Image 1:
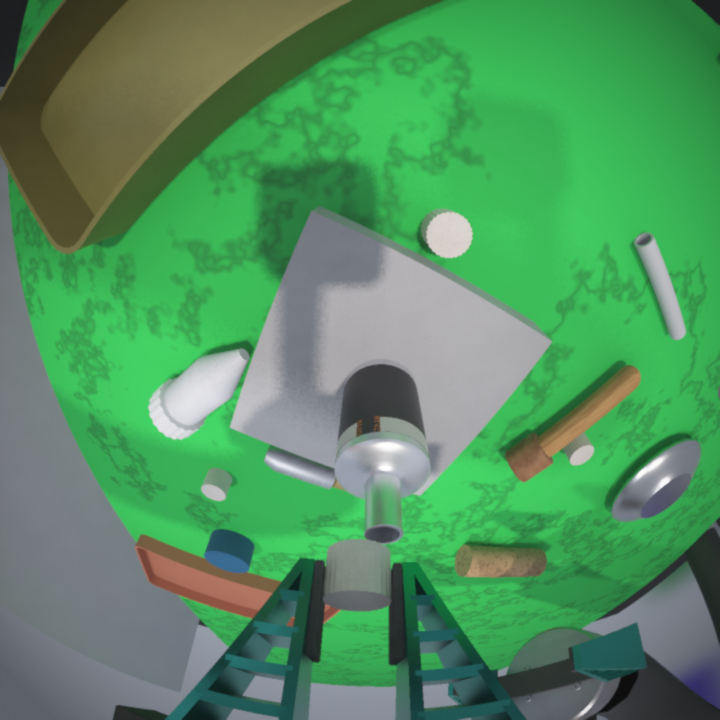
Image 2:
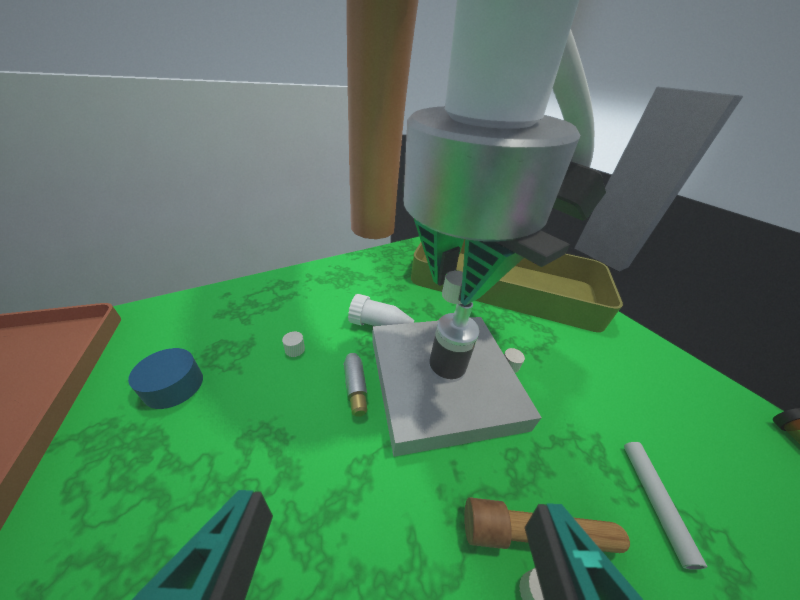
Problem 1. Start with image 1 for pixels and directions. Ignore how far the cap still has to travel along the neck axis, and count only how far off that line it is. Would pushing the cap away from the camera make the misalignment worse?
Yes

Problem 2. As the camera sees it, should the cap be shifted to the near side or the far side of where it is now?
the near side

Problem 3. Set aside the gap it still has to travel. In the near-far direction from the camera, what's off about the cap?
It's too far from the camera.

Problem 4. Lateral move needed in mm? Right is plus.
6.6 mm

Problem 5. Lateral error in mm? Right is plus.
-6.6 mm

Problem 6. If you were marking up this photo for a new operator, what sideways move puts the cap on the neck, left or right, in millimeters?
Right, 6.6 mm
